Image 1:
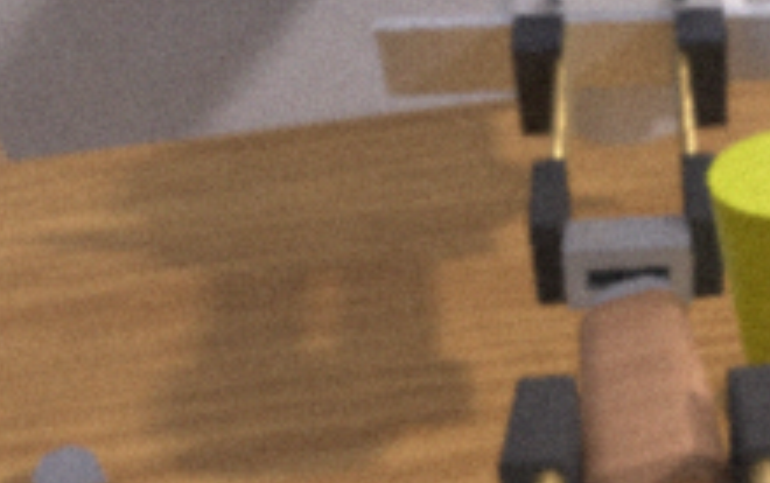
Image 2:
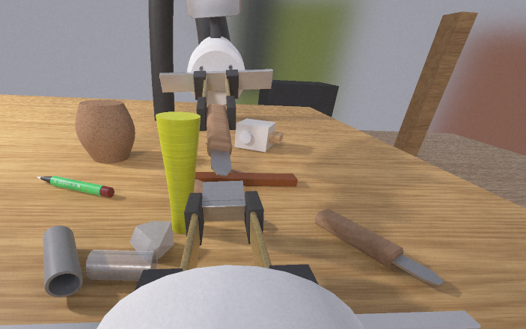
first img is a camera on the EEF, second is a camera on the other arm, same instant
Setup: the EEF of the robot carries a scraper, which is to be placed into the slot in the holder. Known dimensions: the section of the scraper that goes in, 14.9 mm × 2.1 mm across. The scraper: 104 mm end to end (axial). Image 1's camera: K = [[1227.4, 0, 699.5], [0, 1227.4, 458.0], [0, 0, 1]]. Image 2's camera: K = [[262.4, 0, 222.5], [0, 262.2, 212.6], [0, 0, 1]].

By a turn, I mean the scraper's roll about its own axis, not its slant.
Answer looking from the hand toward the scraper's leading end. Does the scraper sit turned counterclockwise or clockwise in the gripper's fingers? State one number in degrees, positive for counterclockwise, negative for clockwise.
13
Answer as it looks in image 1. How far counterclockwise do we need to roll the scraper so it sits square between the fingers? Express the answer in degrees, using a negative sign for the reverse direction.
-13
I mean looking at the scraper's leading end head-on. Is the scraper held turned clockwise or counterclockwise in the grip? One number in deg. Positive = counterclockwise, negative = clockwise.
-13
